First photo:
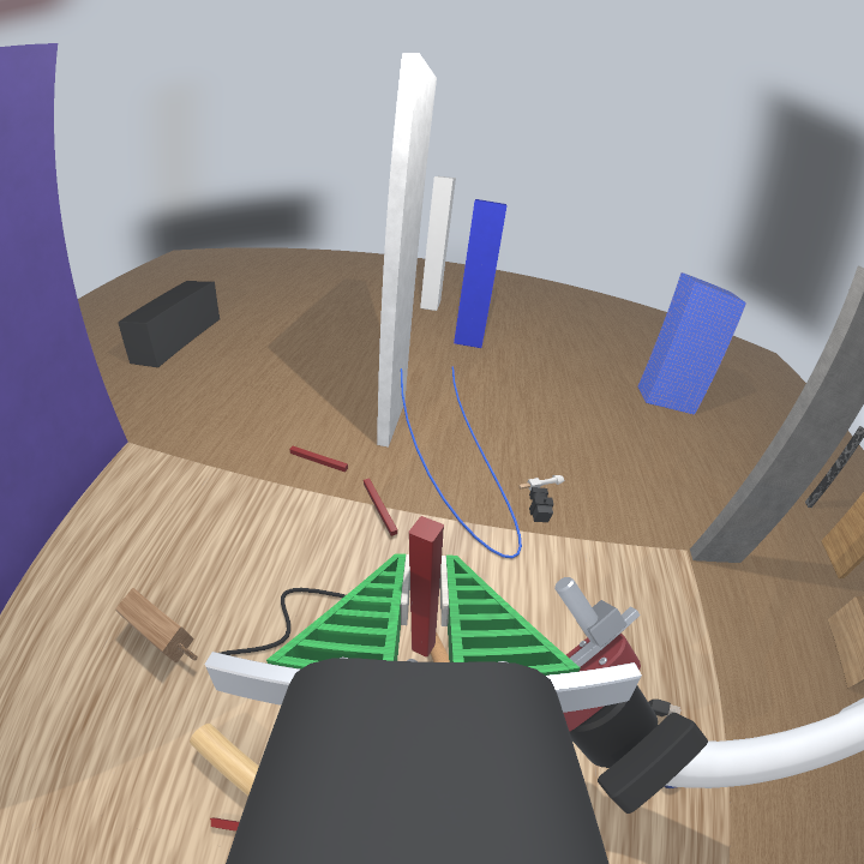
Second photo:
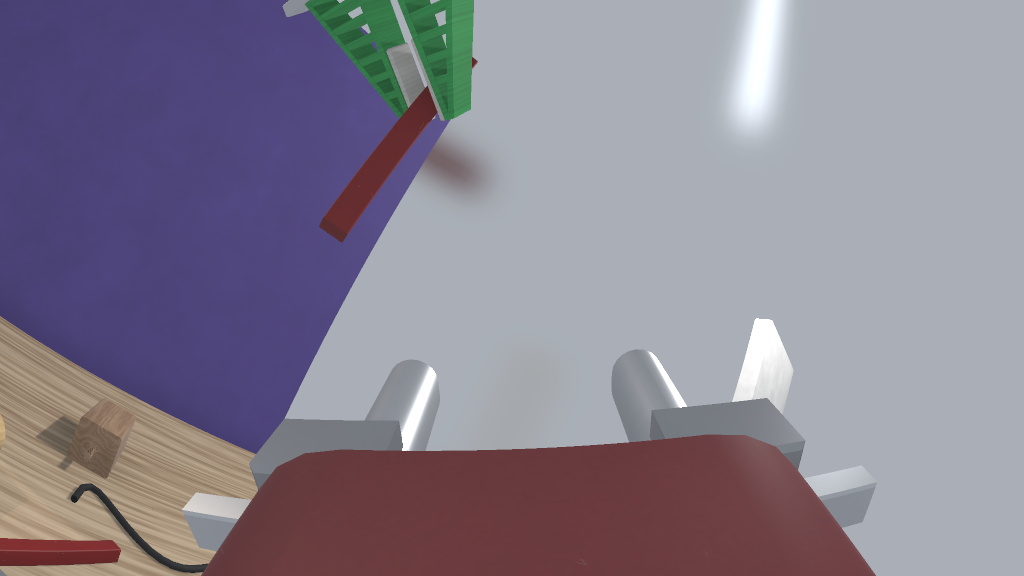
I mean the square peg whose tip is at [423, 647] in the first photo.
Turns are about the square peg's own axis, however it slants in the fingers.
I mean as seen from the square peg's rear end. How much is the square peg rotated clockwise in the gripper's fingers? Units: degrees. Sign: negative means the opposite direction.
+27

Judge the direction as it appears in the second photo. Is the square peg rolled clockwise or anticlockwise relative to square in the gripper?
anticlockwise
